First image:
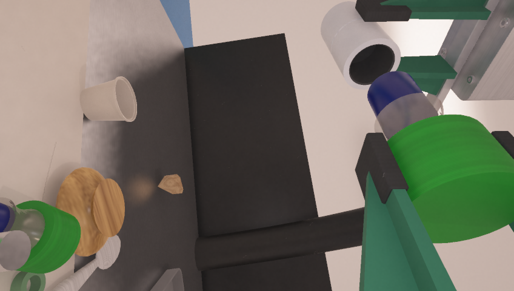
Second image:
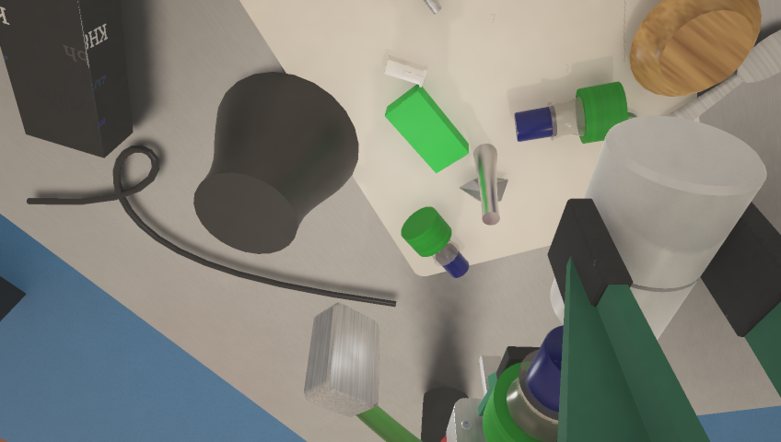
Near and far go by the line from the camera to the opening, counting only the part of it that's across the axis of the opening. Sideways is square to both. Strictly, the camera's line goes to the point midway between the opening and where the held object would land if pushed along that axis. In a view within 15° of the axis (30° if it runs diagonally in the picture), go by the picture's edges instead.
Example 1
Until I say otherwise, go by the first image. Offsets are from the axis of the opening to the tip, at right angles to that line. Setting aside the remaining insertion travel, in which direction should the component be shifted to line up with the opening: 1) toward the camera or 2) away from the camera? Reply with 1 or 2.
2

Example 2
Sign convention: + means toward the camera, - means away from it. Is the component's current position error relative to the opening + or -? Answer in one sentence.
The error is +.

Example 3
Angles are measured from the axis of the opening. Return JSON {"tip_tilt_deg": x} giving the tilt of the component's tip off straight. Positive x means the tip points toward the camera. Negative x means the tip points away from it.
{"tip_tilt_deg": -4}

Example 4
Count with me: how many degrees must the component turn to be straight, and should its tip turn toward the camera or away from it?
4 degrees, toward the camera.

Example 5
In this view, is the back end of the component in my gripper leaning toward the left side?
Yes
